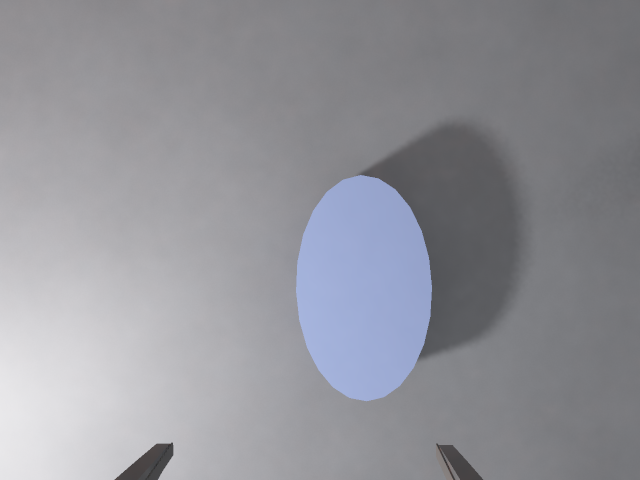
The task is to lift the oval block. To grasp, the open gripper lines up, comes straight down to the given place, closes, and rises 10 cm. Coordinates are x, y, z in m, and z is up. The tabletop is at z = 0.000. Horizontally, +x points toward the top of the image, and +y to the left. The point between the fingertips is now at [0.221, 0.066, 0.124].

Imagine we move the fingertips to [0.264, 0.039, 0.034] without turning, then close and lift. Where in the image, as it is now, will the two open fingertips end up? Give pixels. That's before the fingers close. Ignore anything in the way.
[273, 298] and [446, 298]

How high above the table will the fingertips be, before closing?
0.034 m

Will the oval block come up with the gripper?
Yes

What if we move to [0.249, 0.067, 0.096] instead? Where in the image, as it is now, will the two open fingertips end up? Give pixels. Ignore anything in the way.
[193, 355] and [420, 355]

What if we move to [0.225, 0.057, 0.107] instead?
[209, 418] and [448, 419]
